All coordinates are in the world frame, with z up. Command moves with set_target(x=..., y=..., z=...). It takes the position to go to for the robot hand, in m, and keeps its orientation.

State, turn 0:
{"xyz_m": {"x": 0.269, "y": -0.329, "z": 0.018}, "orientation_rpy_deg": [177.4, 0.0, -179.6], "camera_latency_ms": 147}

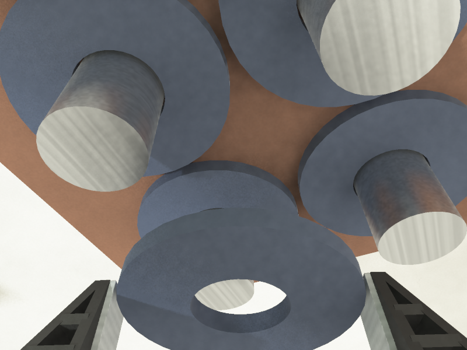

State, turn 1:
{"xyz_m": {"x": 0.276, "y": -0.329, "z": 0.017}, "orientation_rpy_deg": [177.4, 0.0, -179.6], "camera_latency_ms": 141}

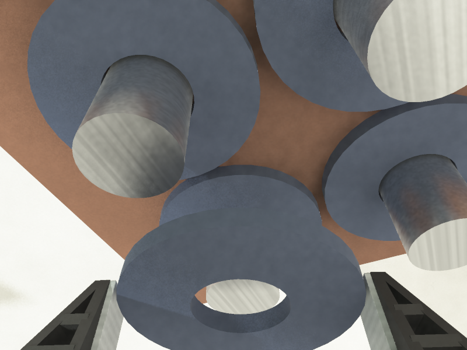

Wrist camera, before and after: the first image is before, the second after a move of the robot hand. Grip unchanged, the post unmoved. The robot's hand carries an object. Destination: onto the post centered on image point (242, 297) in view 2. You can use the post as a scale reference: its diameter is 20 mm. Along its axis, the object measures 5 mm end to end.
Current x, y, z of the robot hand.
{"x": 0.276, "y": -0.329, "z": 0.017}
